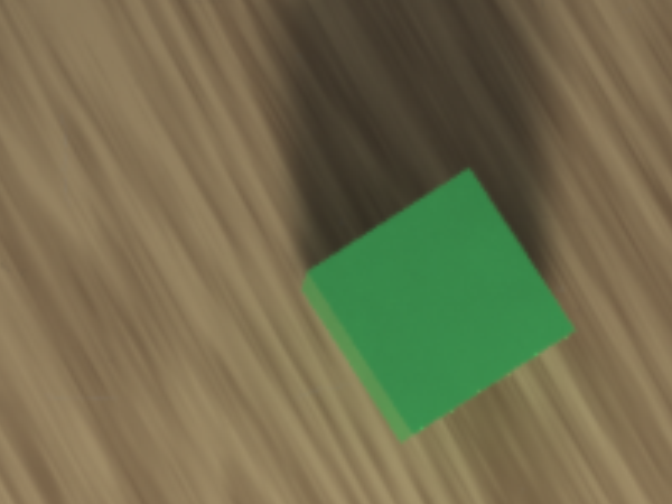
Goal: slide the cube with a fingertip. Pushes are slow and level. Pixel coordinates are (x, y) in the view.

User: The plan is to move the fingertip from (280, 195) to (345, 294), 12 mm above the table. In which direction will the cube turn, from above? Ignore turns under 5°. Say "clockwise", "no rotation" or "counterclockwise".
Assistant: counterclockwise
